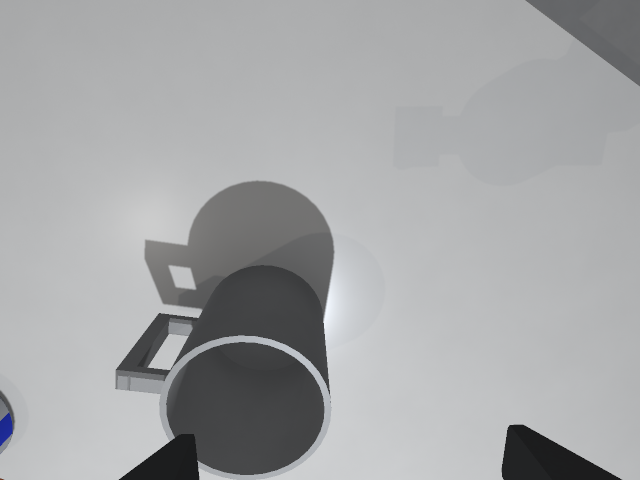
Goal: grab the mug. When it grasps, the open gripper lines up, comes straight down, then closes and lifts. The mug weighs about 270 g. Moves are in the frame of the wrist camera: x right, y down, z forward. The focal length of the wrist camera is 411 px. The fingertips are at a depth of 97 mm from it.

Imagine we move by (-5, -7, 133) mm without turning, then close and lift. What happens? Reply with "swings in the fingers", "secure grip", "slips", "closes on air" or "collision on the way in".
collision on the way in

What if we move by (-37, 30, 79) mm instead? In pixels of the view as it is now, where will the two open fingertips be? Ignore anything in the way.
(167, 430) and (337, 425)

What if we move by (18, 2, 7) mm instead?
(277, 449) and (562, 441)

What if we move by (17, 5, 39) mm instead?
(285, 409) and (504, 403)

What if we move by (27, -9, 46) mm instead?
(314, 360) and (522, 355)
